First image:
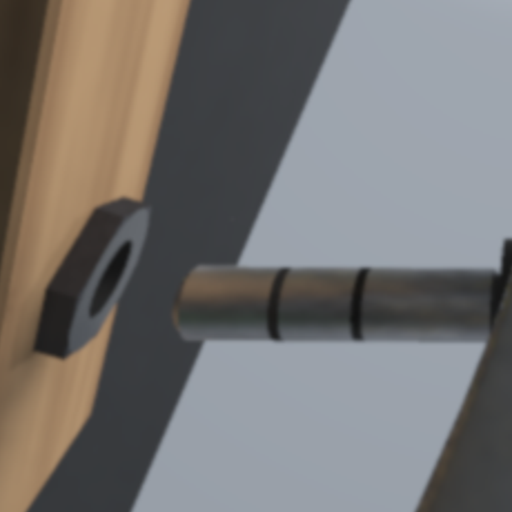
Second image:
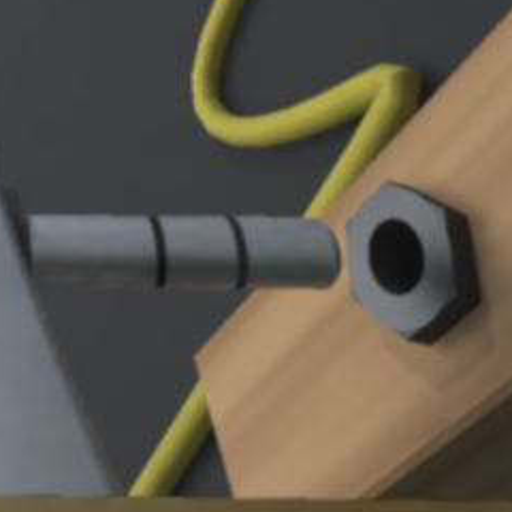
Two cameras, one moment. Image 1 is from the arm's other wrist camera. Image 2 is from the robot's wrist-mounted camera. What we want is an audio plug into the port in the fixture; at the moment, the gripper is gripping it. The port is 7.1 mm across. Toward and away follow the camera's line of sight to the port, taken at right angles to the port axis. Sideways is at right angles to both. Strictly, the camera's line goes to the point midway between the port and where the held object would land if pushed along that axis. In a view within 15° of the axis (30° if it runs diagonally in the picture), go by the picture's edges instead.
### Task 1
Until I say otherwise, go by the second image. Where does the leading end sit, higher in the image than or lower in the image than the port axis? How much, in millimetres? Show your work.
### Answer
Leading end at (330, 252), port at (395, 256)
Gap along the axis ≈ 7.4 mm
Pushed straight in, it lands at (395, 268)
Its miss has a component of 12.6 px toward the bottom of the picture
Scale that way ≈ 10.86 px/mm
Offset = 12.6 / 10.86 = 1.2 mm
So: 1.2 mm lower

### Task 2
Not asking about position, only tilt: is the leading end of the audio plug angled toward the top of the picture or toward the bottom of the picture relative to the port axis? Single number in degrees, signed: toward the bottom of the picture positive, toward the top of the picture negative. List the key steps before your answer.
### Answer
Leading end at (330, 252)
20 mm back along its center line: (122, 251)
If it were straight, that would be at (145, 206)
The difference has a component of 51.3 px toward the bottom of the picture
At about 11.28 px/mm, that's 51.3 / 11.28 = 4.5 mm
Its back end leans asin(4.5 / 20) = 13° that way, so its leading end points toward the top of the picture
So: -13

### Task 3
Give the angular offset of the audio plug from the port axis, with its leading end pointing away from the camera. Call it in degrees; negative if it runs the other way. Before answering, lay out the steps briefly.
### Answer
If it were straight, the audio plug would be seen about 50° from end-on
It's seen about 67° from end-on
Its back end leans 67 - 50 = 17° further from the camera, so its leading end points nearer to the camera
So: -17

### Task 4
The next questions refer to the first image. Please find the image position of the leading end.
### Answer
(184, 302)

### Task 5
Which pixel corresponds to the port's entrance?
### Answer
(110, 278)

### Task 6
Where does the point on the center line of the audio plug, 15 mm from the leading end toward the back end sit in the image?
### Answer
(343, 303)

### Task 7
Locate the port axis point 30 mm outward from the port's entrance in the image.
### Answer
(412, 372)

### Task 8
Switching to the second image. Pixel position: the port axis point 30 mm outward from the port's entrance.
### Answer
(121, 187)

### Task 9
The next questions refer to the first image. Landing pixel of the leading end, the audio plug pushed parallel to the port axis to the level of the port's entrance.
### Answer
(107, 278)
